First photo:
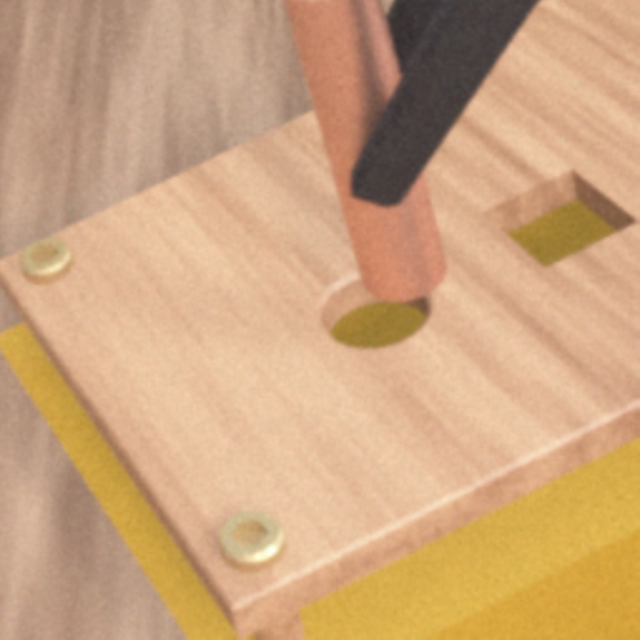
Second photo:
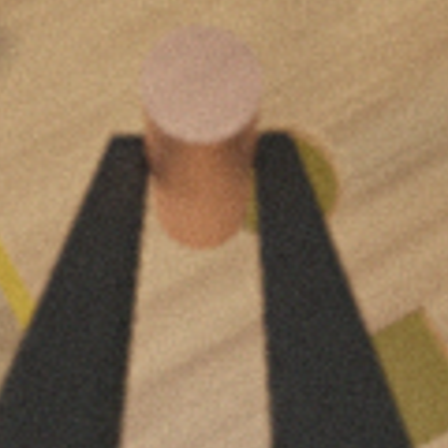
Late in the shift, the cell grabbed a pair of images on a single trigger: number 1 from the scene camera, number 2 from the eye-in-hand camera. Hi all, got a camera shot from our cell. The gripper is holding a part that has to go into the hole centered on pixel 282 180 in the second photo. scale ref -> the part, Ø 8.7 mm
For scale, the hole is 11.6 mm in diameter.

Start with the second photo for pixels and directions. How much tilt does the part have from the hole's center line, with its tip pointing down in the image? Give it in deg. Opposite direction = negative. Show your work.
Tip at [201, 204]
30 mm back along its center line: [201, 112]
If it were straight, that would be at [197, 125]
The difference has a component of 13.6 px up in the image
At about 12.97 px/mm, that's 13.6 / 12.97 = 1.0 mm
Its back end leans asin(1.0 / 30) = 2° that way, so its tip points down in the image
Final answer: 2
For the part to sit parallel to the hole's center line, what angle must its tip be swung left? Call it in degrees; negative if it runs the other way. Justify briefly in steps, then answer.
Tip at [201, 204]
30 mm back along its center line: [201, 112]
If it were straight, that would be at [197, 125]
The difference has a component of 3.9 px right
At about 13.37 px/mm, that's 3.9 / 13.37 = 0.3 mm
Its back end leans asin(0.3 / 30) = 1° that way, so its tip points left
Final answer: -1
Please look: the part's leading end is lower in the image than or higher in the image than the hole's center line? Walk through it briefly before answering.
Tip at [201, 204], hole at [282, 180]
Gap along the axis ≈ 11.8 mm
Pushed straight in, it lands at [202, 227]
Its miss has a component of 46.3 px down in the image
Scale that way ≈ 9.82 px/mm
Offset = 46.3 / 9.82 = 4.7 mm
Final answer: lower
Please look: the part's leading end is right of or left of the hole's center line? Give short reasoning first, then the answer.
Tip at [201, 204], hole at [282, 180]
Gap along the axis ≈ 11.8 mm
Pushed straight in, it lands at [202, 227]
Its miss has a component of 79.6 px left
Scale that way ≈ 10.01 px/mm
Offset = 79.6 / 10.01 = 8.0 mm
Final answer: left
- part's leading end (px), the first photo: [404, 272]
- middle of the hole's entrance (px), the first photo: [373, 308]
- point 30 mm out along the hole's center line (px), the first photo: [324, 91]
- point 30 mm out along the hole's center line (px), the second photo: [295, 104]
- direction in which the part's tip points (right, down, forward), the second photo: [0.00, 0.25, 0.97]
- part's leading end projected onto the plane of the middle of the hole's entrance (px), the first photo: [421, 355]
